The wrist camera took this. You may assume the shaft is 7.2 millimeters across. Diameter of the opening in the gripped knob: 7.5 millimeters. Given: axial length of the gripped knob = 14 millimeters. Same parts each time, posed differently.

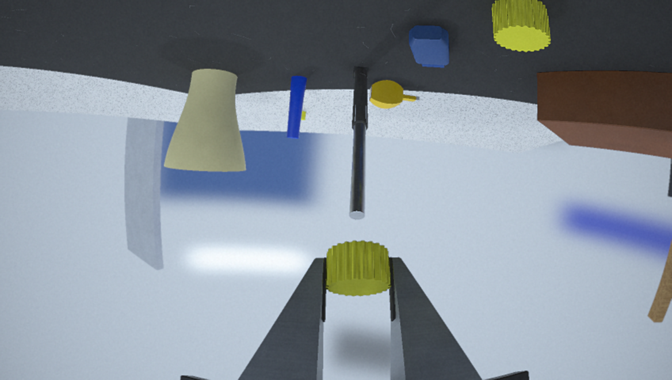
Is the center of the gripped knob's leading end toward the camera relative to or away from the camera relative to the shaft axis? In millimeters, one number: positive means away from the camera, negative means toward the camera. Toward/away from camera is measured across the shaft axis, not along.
-6

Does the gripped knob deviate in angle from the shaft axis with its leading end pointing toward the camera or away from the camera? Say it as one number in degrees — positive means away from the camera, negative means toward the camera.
-1

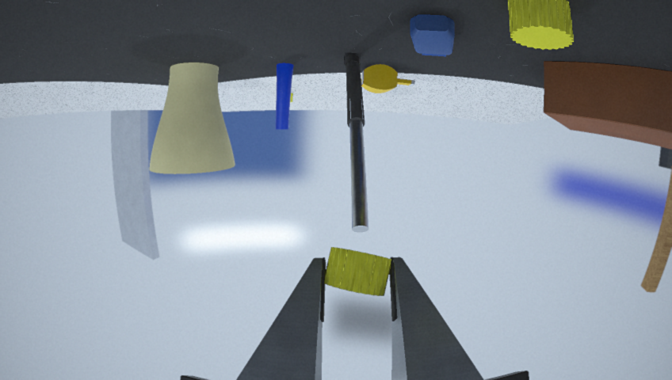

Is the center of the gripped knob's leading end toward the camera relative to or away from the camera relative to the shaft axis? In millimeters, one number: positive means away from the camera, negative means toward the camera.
-5

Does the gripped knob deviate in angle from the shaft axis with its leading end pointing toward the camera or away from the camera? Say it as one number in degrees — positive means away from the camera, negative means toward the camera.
-15

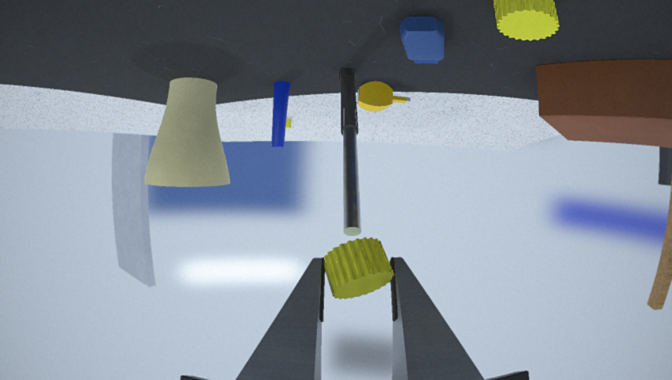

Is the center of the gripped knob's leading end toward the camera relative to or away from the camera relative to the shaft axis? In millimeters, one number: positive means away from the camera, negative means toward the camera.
+3

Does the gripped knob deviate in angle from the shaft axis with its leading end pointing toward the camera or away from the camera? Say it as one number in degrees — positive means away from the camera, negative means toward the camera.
-1

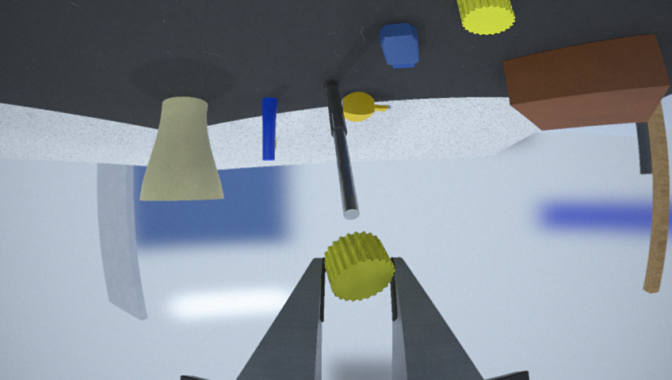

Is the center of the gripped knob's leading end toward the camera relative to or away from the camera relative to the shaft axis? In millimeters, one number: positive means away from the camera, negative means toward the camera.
+1

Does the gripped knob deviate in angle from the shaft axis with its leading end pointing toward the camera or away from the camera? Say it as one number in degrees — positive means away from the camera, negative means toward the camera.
+11

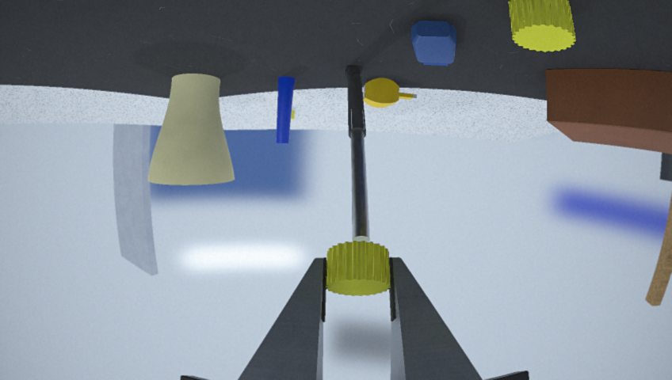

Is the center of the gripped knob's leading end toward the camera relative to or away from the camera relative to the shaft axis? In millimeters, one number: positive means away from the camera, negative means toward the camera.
-1

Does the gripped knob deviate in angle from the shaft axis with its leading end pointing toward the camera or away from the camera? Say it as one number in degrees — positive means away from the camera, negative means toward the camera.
-1

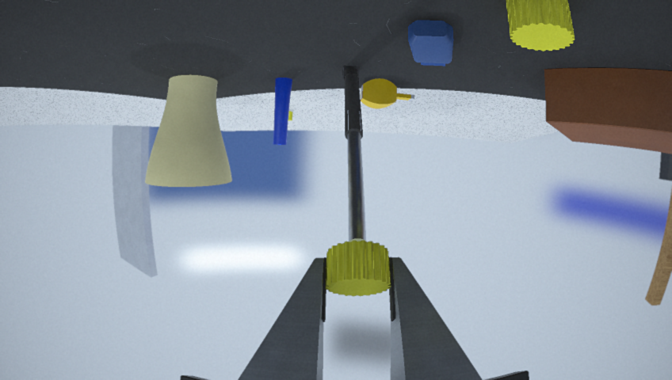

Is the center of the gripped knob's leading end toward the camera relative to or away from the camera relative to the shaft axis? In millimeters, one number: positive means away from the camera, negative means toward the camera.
0

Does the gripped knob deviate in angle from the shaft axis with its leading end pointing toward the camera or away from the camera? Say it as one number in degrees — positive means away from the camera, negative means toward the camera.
0

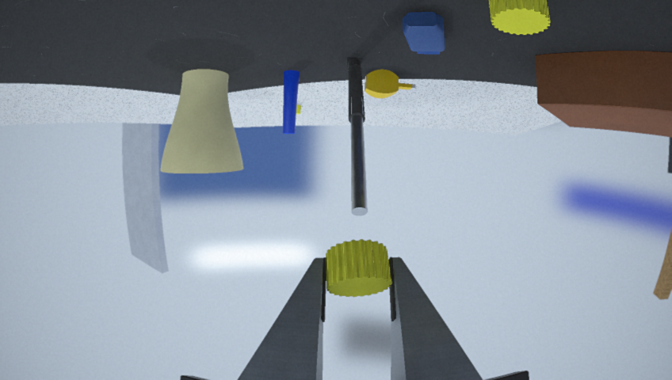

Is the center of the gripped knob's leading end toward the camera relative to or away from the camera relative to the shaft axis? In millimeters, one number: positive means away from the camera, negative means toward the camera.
-3

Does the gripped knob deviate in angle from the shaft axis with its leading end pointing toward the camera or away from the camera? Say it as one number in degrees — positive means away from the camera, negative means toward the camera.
+2

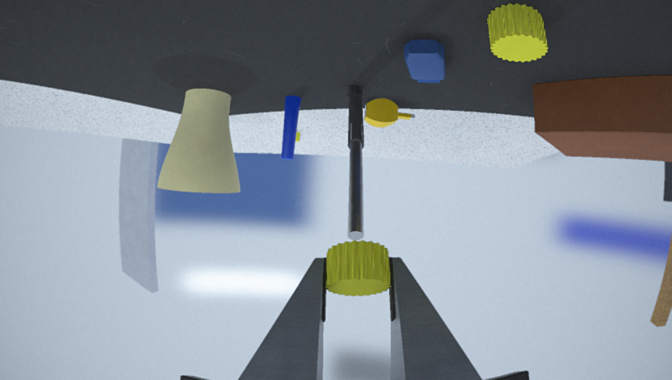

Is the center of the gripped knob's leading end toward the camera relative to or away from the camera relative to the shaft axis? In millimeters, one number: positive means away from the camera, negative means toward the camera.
-6

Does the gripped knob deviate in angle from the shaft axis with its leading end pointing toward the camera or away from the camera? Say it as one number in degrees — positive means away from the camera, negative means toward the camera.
-6
